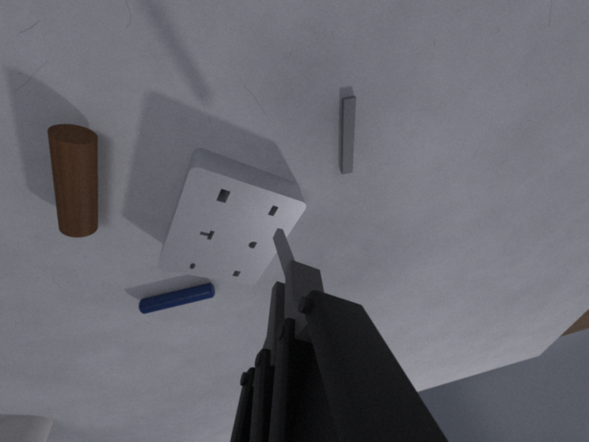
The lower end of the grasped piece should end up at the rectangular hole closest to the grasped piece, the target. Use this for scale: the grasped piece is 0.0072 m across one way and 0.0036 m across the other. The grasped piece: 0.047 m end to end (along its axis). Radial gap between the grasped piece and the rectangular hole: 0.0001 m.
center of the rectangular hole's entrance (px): (273, 210)
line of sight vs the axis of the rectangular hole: 39 deg
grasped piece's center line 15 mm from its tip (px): (283, 250)
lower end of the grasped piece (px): (277, 233)
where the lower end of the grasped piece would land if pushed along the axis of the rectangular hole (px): (273, 210)

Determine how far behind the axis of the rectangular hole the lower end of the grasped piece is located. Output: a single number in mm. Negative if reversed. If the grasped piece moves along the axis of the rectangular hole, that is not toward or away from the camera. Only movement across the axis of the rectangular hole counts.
-0.1
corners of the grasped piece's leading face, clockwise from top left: (277, 227), (283, 229), (278, 239), (272, 238)

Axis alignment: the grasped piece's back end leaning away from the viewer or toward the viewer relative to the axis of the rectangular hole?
toward
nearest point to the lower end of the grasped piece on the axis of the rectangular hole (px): (278, 234)

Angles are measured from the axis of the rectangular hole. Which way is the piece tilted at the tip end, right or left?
Left
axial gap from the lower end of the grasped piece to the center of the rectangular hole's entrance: 20.3 mm
